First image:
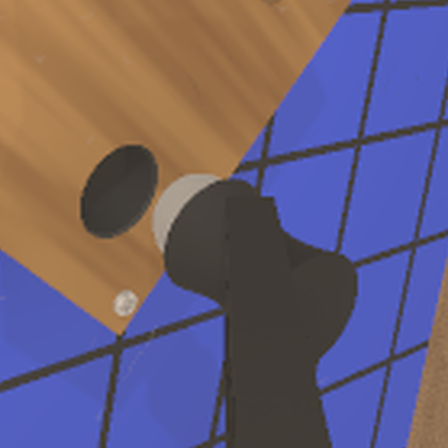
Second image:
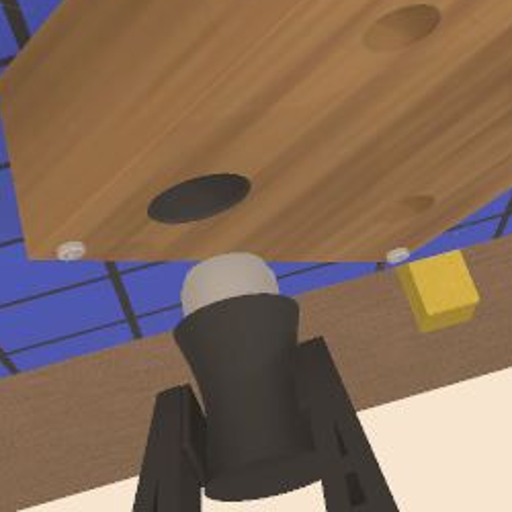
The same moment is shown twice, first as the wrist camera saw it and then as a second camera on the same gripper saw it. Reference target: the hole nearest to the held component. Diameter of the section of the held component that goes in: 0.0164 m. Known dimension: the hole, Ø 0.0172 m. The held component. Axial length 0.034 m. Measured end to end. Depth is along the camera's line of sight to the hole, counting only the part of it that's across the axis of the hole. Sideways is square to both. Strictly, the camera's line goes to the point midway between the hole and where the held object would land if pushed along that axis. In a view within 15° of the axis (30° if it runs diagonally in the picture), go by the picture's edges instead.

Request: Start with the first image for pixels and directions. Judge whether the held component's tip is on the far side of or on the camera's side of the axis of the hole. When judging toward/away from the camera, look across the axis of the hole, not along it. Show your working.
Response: The first image: tip at (183, 208), hole at (120, 191)
The second image: tip at (224, 272), hole at (199, 199)
Let g be the gap along the axis, d the offset away from the first image's camera, and s the offset downward in the first image
s ≈ -3.7 mm
In the first image it looks 11.3 mm out along the axis: 0.74 g + 0.67 d + 0.01 s = 11.3
In the second image it looks 0.7 mm across the axis (right is positive): -0.58 d - 0.81 s = 0.7
Solving: g = 11.7 mm, d = 4.0 mm
So: far side
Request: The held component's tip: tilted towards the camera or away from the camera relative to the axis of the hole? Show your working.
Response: If it were straight, the held component would be seen about 51° from end-on
It's seen about 48° from end-on
Its back end leans 51 - 48 = 3° towards the camera, so its tip points away from the camera
So: away
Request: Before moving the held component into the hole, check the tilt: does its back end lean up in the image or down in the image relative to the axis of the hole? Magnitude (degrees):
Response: 6° down
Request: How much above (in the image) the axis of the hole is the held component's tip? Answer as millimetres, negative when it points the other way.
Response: 3.7
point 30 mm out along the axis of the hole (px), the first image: (231, 266)
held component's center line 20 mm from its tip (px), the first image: (252, 267)
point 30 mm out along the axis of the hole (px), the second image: (248, 371)
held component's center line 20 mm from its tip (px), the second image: (251, 386)
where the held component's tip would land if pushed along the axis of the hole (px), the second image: (206, 209)
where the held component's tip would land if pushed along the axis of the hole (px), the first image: (142, 182)
